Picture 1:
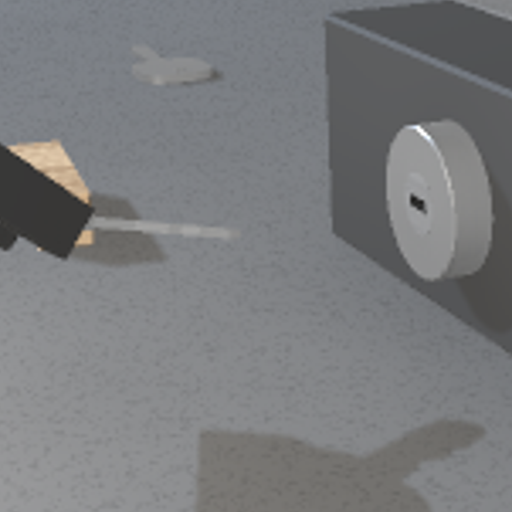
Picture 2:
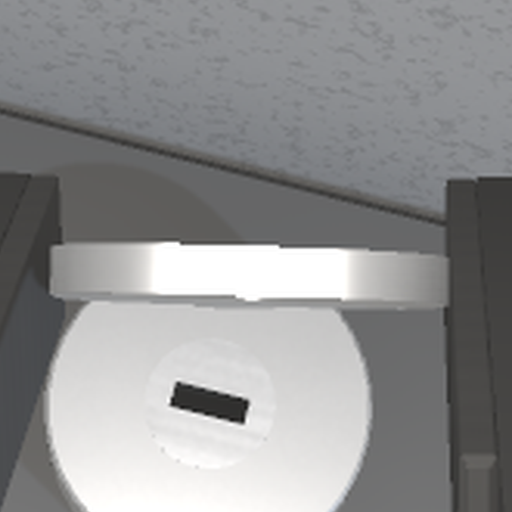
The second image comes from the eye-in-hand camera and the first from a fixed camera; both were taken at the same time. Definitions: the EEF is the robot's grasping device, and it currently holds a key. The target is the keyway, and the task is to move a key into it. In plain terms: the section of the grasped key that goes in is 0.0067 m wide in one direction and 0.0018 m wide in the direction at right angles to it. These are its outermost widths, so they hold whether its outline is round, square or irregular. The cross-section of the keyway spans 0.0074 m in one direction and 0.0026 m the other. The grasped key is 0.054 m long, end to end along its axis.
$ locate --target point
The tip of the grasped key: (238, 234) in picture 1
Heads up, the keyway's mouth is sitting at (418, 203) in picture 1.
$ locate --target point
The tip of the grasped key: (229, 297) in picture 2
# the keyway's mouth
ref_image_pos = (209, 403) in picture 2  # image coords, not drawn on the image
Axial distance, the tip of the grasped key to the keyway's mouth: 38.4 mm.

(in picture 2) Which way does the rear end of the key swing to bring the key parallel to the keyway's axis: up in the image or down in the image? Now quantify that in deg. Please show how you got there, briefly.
Tip at (229, 297)
50 mm back along its center line: (253, 274)
If it were straight, that would be at (263, 86)
The difference has a component of 181.3 px down in the image
At about 15.89 px/mm, that's 181.3 / 15.89 = 11.4 mm
Its rear end leans asin(11.4 / 50) = 13° that way, so its tip points up in the image
Answer: 13 degrees up
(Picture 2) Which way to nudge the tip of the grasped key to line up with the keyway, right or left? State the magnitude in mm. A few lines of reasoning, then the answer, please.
Tip at (229, 297), keyway at (209, 403)
Gap along the axis ≈ 38.4 mm
Pushed straight in, it lands at (213, 398)
Its miss has a component of 3.9 px right
Scale that way ≈ 10.39 px/mm
Offset = 3.9 / 10.39 = 0.4 mm
Answer: 0.4 mm left
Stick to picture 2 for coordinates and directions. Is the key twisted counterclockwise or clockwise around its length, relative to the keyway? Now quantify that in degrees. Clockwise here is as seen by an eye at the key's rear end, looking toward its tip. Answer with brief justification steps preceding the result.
Across its tip, its midline runs from (217, 296) to (242, 297)
Matched to the keyway, that would run from (217, 294) to (241, 300)
So it's rolled about 13° counterclockwise
Answer: 13 degrees counterclockwise
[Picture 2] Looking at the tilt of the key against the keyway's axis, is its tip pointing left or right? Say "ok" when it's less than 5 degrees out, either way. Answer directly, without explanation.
ok
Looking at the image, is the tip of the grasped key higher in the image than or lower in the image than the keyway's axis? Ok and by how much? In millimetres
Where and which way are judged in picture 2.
0.4 mm higher
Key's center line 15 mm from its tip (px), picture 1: (163, 228)
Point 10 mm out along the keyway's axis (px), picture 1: (373, 210)
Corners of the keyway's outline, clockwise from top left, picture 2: (175, 381), (250, 399), (243, 425), (169, 406)
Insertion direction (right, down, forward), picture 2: [-0.10, 0.35, 0.93]
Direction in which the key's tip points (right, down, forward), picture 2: [-0.09, 0.13, 0.99]
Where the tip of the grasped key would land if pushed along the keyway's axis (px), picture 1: (417, 205)
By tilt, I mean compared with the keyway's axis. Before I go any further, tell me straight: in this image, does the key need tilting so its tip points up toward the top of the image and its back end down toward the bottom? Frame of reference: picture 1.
Yes
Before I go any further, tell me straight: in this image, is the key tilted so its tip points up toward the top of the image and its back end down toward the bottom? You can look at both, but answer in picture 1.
No
